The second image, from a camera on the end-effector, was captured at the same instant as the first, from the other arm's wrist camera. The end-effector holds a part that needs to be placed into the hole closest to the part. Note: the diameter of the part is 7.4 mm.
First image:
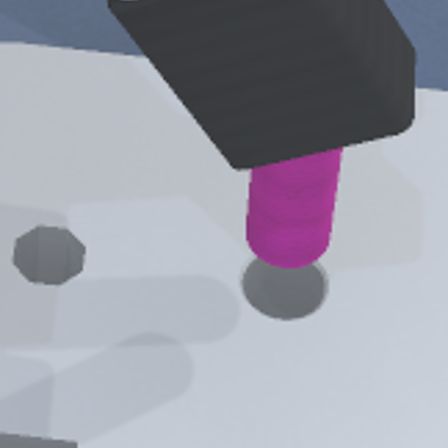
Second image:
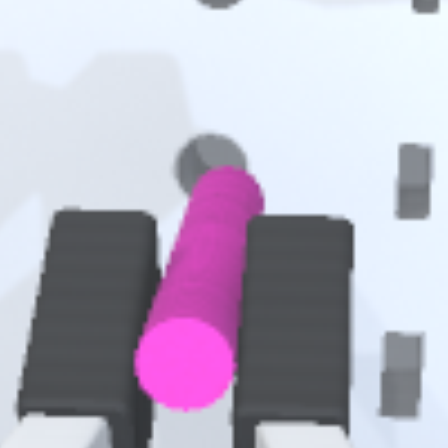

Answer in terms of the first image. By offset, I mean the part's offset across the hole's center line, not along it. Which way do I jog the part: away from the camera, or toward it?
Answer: away

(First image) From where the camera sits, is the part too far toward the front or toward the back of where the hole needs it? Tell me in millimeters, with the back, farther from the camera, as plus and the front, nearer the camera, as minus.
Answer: -3.0 mm
